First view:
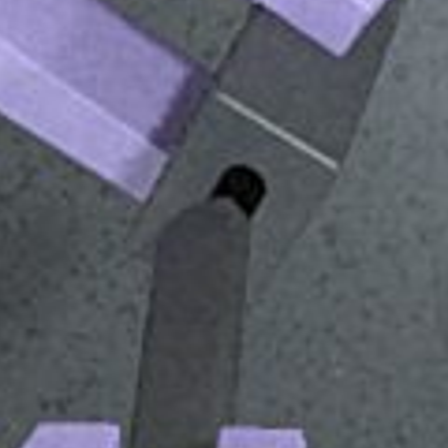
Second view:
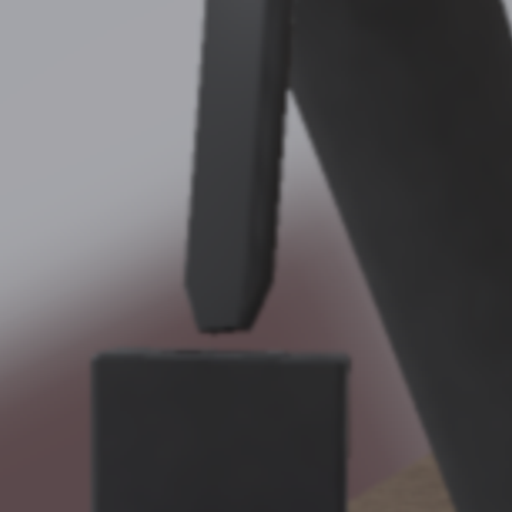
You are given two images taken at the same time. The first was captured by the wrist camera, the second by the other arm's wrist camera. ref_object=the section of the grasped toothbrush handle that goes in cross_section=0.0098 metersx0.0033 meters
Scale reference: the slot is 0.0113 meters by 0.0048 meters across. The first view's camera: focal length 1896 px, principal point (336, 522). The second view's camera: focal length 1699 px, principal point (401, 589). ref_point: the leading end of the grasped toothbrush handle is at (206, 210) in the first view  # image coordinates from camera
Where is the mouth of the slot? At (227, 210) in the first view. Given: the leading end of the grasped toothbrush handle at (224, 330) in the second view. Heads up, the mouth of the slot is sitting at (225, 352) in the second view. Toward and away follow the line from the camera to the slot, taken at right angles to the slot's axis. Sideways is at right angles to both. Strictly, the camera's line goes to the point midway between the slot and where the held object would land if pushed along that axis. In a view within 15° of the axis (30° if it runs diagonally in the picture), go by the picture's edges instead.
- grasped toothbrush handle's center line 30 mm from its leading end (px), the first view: (183, 416)
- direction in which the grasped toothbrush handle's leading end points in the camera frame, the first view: [0.02, -0.72, 0.69]
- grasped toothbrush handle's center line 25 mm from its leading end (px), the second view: (246, 38)
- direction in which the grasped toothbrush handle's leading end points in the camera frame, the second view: [-0.07, 1.00, -0.04]
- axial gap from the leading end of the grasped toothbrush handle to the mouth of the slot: 1.9 mm
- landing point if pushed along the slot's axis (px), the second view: (224, 353)
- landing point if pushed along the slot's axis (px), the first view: (211, 201)

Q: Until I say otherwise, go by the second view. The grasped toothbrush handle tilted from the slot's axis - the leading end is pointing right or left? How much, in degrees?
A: left, 4°

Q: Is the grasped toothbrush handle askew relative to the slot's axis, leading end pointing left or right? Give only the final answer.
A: left

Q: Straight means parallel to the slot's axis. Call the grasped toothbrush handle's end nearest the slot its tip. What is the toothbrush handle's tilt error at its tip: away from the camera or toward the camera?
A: The tip is off by 12° toward the camera.

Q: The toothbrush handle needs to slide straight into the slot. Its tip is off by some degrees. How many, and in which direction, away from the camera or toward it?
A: 12 degrees, toward the camera.

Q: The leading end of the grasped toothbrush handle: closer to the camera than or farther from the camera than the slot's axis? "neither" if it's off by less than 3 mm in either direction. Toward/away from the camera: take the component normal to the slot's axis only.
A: neither

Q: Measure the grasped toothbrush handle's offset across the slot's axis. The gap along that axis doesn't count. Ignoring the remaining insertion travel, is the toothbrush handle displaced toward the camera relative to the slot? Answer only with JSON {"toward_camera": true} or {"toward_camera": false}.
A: {"toward_camera": true}

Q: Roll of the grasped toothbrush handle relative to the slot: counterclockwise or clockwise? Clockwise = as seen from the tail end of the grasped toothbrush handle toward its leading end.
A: clockwise

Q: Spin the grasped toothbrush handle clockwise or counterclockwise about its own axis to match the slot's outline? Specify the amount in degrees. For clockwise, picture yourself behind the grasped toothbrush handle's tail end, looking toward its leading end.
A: counterclockwise, 42°

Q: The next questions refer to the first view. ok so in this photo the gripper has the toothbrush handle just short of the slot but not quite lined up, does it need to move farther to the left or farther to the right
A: farther to the right

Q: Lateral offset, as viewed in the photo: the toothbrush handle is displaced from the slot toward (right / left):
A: Left

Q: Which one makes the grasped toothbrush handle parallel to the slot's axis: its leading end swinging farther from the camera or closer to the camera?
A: farther

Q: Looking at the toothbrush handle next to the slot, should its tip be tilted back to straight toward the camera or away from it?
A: Its tip should be tilted back away from the camera.
